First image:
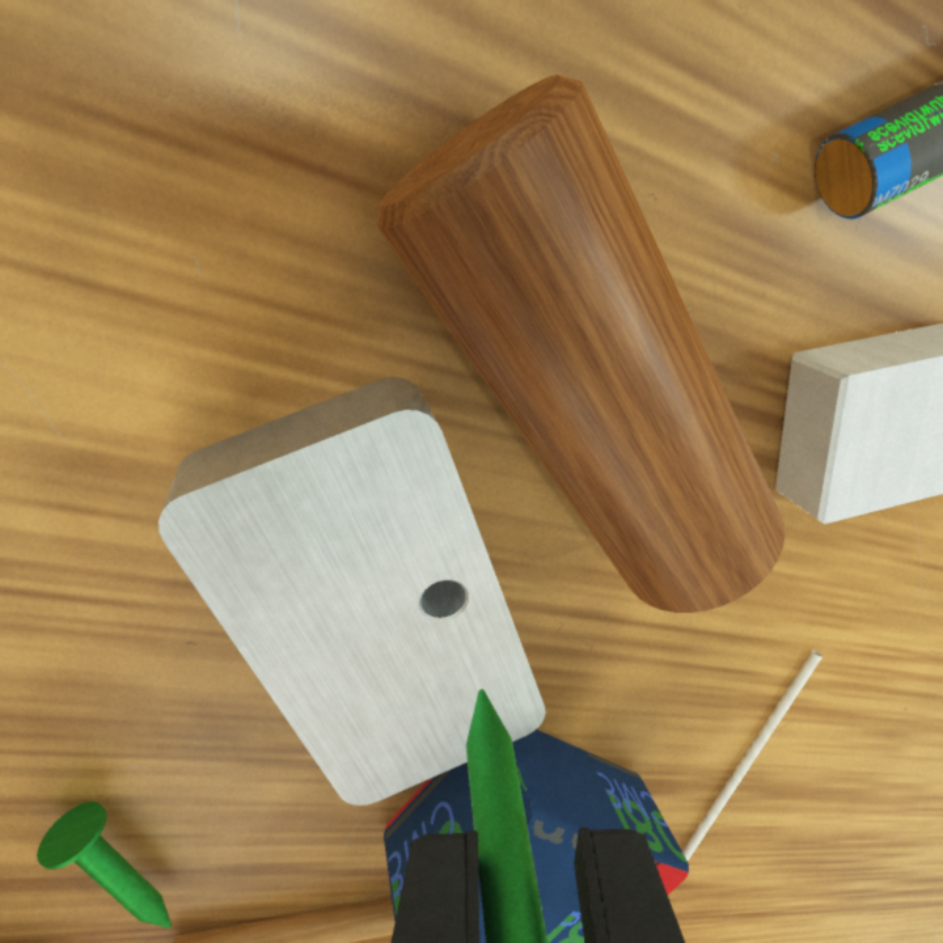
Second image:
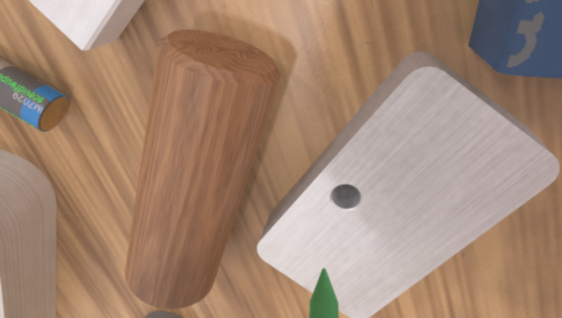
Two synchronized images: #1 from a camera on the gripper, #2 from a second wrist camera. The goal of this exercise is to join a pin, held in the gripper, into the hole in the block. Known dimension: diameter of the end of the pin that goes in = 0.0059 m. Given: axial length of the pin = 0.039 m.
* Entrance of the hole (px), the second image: (346, 197)
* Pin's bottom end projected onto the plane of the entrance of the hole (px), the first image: (443, 581)
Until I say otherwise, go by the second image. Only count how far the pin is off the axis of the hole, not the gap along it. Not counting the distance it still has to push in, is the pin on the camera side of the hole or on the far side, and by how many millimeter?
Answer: On the far side, 2.8 mm.
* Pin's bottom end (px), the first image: (481, 691)
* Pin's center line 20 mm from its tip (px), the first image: (500, 827)
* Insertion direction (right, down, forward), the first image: [-0.25, -0.43, 0.86]
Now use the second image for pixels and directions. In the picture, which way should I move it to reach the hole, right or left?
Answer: right
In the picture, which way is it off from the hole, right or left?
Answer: left
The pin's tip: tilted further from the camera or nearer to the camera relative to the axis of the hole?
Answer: Nearer
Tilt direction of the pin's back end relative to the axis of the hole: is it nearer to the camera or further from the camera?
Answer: Further
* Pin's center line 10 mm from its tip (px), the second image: (323, 308)
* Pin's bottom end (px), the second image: (324, 269)
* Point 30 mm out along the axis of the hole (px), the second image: (337, 274)
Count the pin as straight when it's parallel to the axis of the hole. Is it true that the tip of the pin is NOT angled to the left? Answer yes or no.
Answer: no
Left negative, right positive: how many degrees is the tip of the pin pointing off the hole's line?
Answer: -6°
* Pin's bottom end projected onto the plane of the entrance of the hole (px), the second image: (333, 204)
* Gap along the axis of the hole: 26.4 mm
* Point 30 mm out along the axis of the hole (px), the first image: (488, 732)
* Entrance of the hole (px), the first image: (444, 600)
